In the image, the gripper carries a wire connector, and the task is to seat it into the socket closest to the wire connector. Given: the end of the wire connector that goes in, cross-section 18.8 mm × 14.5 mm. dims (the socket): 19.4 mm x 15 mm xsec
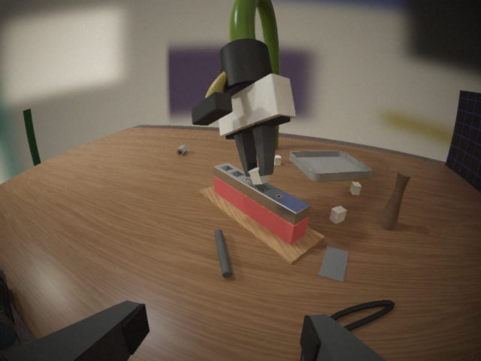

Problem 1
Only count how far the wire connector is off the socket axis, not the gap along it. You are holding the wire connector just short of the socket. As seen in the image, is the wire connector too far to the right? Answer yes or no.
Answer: No
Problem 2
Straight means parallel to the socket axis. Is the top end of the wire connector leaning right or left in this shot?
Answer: Left.
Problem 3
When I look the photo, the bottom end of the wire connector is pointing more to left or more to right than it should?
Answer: right
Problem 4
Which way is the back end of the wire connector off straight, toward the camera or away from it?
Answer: Away from the camera, by 11°.
